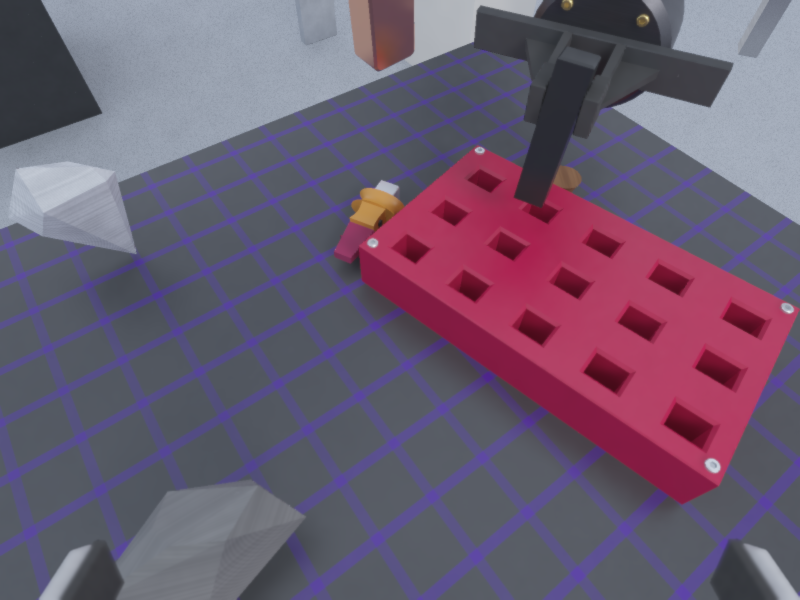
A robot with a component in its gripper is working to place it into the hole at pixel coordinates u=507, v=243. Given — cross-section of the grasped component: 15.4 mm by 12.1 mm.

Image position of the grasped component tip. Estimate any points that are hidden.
x=530, y=197

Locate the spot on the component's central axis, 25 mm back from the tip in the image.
x=544, y=157

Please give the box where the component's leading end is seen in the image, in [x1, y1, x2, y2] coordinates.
[515, 187, 546, 207]

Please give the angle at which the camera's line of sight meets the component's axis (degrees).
53°

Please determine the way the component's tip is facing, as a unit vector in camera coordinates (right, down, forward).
[-0.07, 0.62, 0.78]

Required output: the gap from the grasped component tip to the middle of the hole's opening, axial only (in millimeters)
23.7 mm

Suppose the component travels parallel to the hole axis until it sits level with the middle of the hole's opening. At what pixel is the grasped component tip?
x=521, y=228

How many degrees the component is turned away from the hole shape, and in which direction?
12° counterclockwise

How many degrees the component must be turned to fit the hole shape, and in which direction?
12° clockwise

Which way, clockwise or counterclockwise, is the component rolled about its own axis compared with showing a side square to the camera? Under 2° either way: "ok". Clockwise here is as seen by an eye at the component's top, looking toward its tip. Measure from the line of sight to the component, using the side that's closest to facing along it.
Clockwise

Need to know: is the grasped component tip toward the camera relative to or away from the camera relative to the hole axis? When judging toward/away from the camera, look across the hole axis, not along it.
Away

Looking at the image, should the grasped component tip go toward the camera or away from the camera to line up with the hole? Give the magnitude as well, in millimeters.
Toward, 13.5 mm

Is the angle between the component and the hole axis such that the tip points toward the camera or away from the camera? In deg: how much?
Toward, 4°

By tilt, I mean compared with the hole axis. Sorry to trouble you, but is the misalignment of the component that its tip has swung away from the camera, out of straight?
No

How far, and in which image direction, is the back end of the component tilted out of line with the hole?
2° to the right

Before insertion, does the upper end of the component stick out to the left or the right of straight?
right

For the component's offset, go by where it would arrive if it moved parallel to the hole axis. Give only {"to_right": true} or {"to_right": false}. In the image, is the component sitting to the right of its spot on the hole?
{"to_right": true}

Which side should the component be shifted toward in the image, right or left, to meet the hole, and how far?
Left, 5.1 mm
